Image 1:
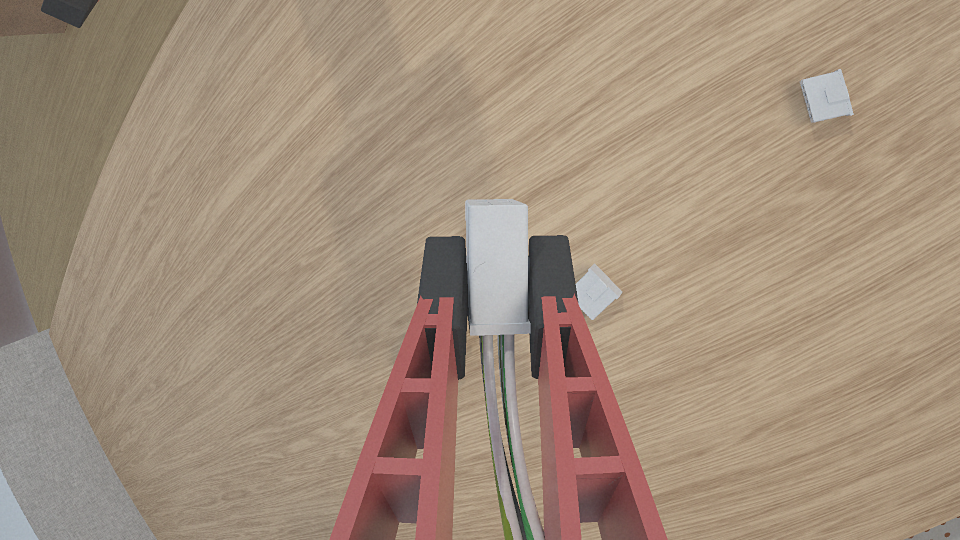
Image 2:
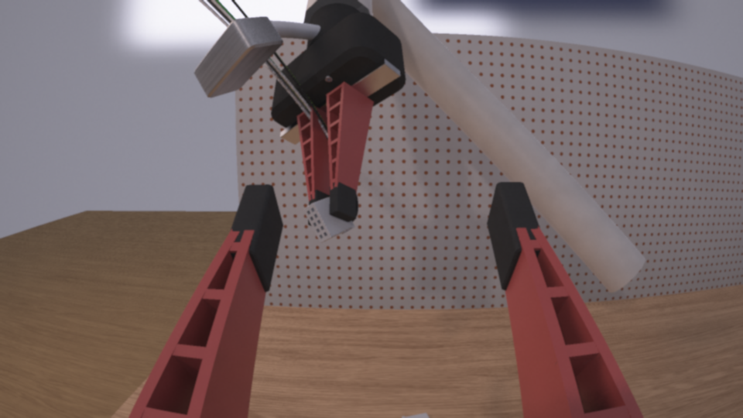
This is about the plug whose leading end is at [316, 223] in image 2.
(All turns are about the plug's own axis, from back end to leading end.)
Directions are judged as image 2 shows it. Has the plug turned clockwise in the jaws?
no

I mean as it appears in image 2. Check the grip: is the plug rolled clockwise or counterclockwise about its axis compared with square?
counterclockwise
